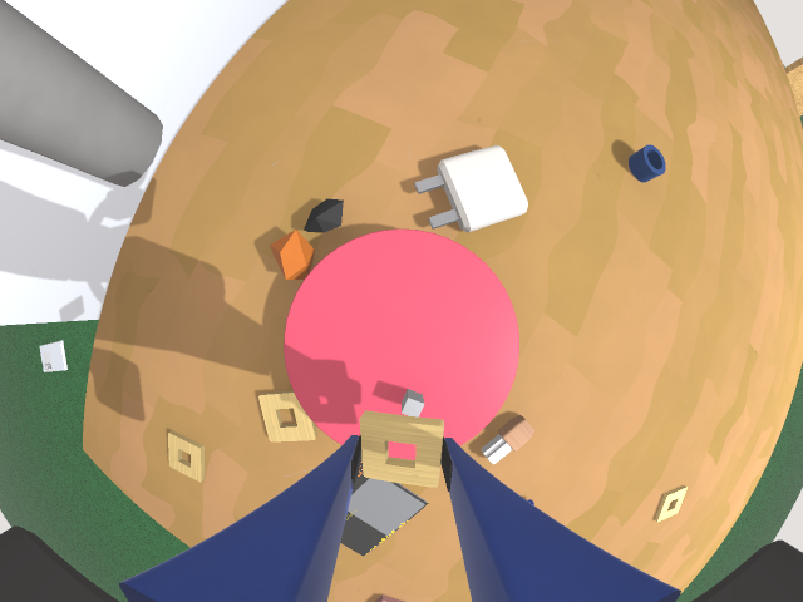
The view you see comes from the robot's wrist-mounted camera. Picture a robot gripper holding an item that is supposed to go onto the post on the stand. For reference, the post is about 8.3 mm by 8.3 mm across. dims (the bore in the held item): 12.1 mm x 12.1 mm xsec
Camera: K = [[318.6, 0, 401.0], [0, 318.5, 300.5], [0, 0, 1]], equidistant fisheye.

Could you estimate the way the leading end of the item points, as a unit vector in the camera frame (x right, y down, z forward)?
[0.21, -0.18, 0.96]
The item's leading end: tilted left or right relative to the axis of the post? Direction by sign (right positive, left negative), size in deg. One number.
13
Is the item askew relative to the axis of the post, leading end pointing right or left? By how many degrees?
Right, 13°
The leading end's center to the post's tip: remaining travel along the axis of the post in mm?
23.3 mm
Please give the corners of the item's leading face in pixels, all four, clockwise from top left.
(363, 409), (444, 419), (439, 480), (366, 469)
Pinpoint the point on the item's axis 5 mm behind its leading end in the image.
(400, 454)
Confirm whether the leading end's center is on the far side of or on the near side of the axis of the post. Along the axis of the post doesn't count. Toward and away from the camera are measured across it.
Far side
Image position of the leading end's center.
(402, 447)
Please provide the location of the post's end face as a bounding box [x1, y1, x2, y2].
[401, 397, 424, 419]
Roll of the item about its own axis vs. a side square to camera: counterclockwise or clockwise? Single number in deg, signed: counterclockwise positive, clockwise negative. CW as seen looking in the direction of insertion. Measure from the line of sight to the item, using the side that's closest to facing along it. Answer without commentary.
14
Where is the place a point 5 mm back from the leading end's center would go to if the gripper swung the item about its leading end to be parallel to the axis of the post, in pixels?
(402, 453)
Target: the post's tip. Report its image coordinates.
(412, 408)
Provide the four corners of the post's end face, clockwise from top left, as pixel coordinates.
(408, 397), (424, 403), (417, 419), (401, 413)
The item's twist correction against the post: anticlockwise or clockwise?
The twist correction is clockwise.
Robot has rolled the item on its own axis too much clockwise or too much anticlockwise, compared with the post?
anticlockwise
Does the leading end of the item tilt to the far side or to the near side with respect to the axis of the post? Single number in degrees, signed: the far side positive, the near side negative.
-10
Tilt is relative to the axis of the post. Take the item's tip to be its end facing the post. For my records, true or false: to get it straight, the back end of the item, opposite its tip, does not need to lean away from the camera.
True
